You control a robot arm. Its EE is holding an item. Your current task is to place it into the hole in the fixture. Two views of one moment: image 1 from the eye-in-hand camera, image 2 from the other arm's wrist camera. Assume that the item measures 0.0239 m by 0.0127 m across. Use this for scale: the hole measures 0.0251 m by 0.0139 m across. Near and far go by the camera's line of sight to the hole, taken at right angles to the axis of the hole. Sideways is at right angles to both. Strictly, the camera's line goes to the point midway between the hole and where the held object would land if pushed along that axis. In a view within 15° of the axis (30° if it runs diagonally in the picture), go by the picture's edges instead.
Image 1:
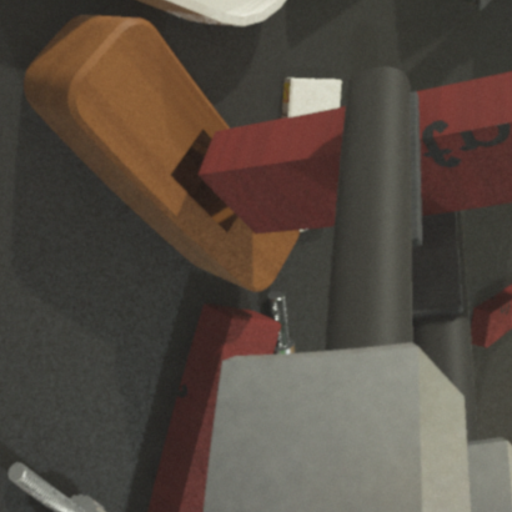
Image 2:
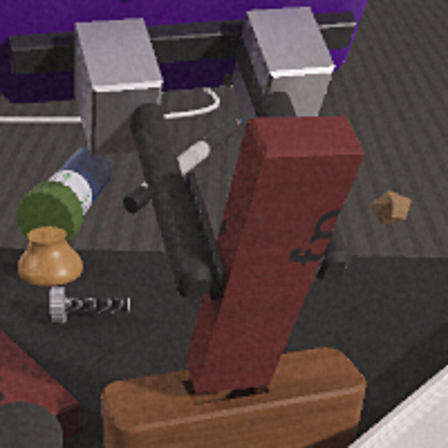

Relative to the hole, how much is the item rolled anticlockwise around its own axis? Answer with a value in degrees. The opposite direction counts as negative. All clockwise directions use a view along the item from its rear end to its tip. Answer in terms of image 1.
-1

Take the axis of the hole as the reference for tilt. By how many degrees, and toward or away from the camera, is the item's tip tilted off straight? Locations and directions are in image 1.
5 degrees, toward the camera.
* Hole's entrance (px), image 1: (215, 183)
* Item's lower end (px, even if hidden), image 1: (232, 184)
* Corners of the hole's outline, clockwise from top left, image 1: (203, 128), (254, 189), (227, 233), (170, 175)
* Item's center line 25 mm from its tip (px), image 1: (323, 171)
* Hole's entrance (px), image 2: (225, 386)
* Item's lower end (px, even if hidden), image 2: (226, 375)
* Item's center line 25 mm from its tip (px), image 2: (245, 320)
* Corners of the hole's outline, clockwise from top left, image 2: (181, 381), (254, 369), (270, 392), (194, 405)
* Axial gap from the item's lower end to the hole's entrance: 5 mm
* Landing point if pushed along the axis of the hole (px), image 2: (225, 388)
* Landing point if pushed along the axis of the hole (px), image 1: (218, 180)
